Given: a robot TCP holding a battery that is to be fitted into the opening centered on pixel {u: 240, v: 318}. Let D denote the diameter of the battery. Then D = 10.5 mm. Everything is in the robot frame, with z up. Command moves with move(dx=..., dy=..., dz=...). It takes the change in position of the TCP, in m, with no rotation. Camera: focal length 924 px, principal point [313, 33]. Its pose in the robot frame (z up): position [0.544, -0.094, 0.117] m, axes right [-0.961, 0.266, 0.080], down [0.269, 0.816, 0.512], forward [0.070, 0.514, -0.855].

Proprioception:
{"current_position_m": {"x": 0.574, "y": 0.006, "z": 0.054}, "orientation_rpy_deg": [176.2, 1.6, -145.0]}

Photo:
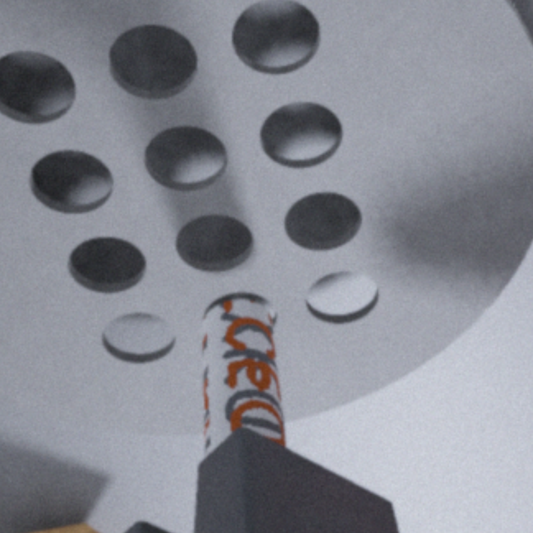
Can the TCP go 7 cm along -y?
move(dx=0.000, dy=-0.070, dz=0.000)
